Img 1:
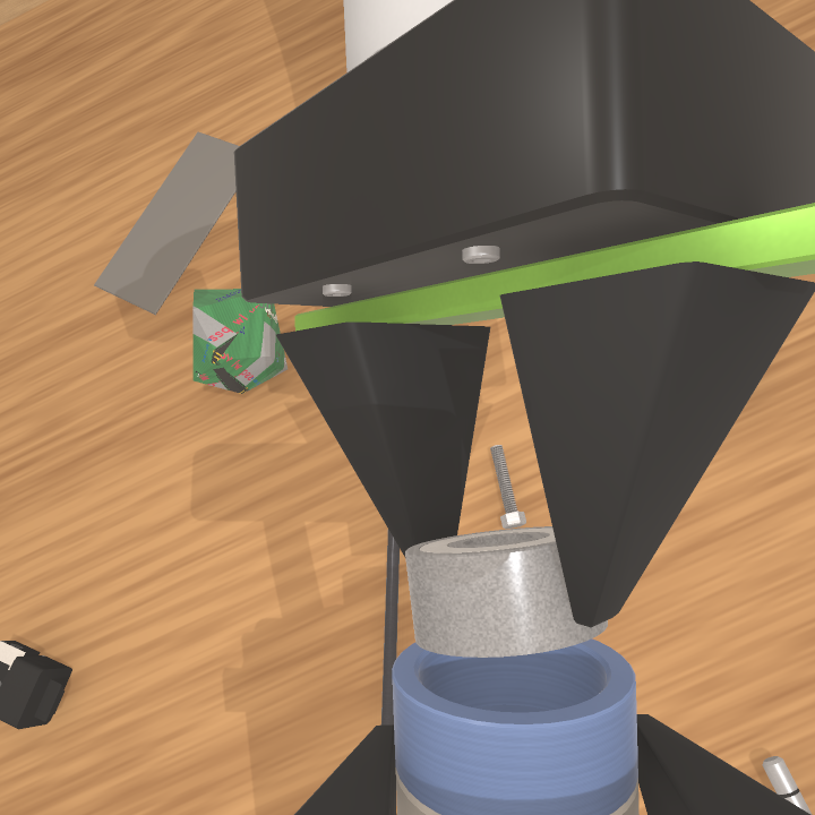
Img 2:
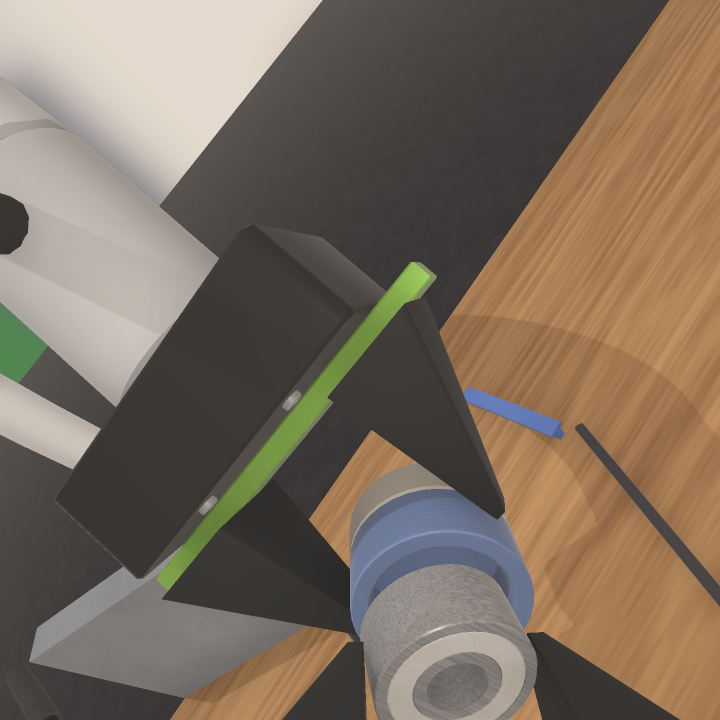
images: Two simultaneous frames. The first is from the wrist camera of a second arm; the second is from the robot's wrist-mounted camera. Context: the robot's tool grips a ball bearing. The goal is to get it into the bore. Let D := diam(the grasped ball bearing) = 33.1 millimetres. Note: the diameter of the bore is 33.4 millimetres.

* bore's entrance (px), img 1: [510, 665]
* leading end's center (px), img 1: [509, 628]
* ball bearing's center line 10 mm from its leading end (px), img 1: [502, 570]
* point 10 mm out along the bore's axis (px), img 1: [508, 610]
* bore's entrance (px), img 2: [442, 607]
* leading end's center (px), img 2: [435, 625]
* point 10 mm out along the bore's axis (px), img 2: [449, 642]
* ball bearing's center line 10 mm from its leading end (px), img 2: [449, 664]
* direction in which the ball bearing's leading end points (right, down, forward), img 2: [-0.17, -0.37, 0.91]
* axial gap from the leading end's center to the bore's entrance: 0.008 m
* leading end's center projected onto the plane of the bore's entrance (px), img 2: [430, 597]
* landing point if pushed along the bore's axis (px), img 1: [511, 675]

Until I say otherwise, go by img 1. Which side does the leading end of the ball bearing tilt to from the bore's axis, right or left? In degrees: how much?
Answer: 6 degrees right

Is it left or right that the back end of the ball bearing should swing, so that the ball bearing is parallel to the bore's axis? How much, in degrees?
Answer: 6 degrees right

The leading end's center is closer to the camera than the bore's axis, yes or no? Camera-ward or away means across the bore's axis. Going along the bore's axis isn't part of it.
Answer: yes

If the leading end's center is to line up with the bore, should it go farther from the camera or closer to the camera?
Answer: farther

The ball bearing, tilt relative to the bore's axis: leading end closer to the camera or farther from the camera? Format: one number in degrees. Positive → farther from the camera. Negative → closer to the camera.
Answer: -7

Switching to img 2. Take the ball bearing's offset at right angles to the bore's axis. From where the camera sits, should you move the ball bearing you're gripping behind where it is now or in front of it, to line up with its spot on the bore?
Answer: Behind

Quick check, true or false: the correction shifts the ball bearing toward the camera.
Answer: False

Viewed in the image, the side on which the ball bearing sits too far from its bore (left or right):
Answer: Left
